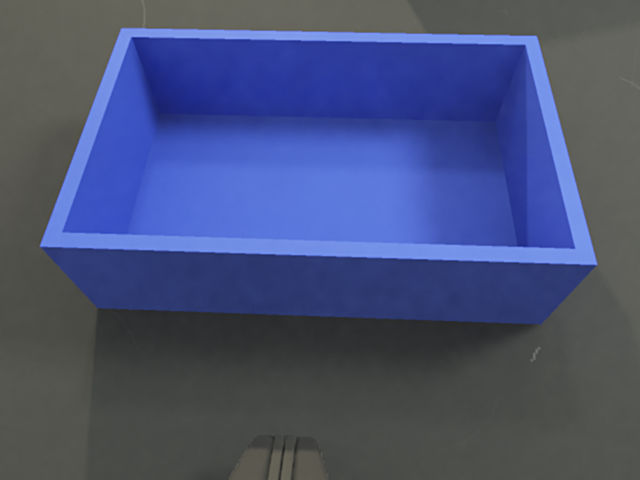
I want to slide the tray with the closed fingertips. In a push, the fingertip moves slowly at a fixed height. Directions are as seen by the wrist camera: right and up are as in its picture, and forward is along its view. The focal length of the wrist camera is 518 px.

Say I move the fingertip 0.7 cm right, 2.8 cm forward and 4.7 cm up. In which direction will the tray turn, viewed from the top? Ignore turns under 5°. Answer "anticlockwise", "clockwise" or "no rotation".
no rotation
